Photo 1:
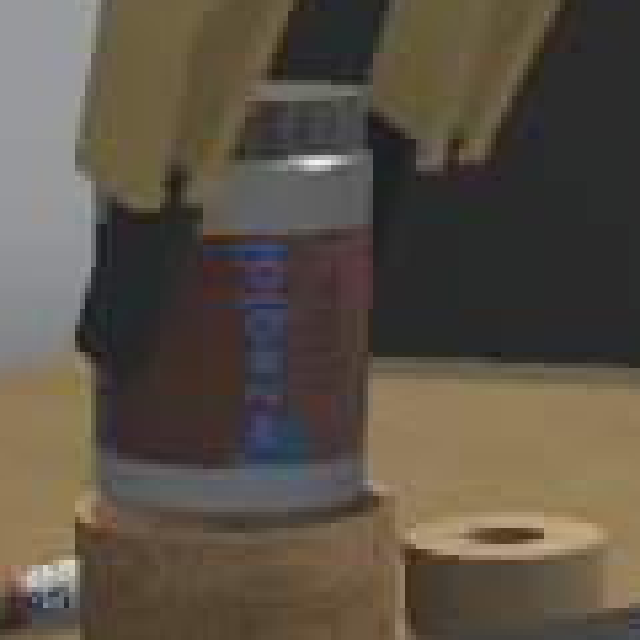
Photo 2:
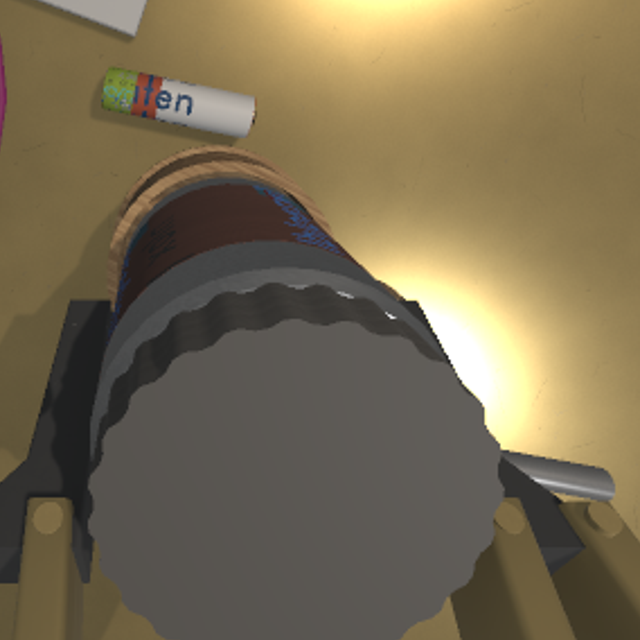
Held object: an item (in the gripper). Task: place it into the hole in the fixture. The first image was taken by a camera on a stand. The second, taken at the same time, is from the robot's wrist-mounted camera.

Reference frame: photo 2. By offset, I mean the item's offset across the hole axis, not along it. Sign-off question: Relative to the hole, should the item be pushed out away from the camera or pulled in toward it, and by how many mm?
Out away from the camera, 1.6 mm
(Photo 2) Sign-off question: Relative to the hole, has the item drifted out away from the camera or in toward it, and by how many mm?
In toward the camera, 1.6 mm
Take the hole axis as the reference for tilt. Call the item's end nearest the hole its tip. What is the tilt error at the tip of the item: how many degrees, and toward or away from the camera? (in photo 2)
3° toward the camera
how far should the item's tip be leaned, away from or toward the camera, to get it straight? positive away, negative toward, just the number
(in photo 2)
+3°
